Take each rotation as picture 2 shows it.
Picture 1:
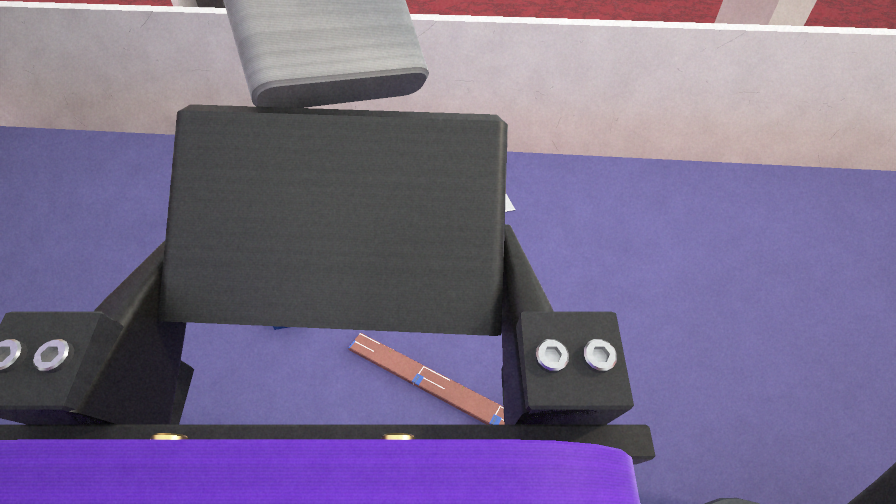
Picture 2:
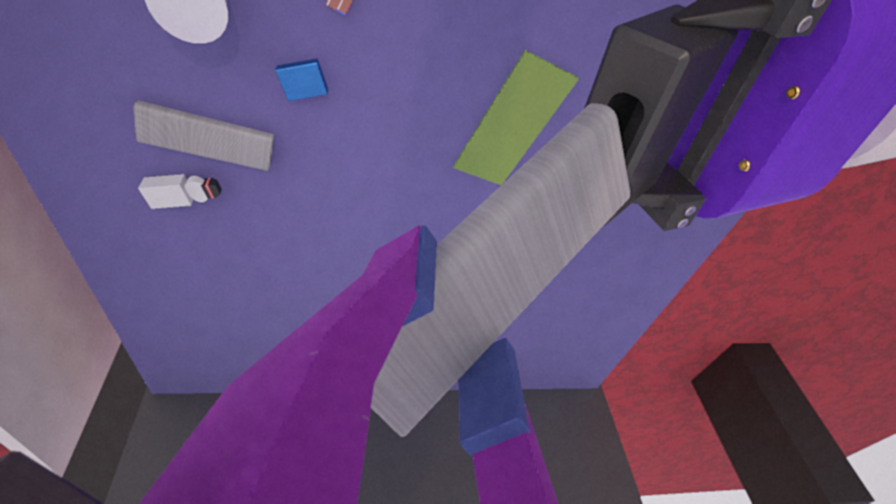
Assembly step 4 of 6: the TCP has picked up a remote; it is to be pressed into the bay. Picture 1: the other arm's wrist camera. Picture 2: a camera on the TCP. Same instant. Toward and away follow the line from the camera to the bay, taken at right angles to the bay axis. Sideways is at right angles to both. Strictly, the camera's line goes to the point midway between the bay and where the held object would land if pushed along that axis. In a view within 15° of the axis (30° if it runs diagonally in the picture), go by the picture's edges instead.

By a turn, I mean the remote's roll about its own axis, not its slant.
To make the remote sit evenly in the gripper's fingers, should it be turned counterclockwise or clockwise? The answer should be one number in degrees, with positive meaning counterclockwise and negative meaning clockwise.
16

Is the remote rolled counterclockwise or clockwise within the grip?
Clockwise
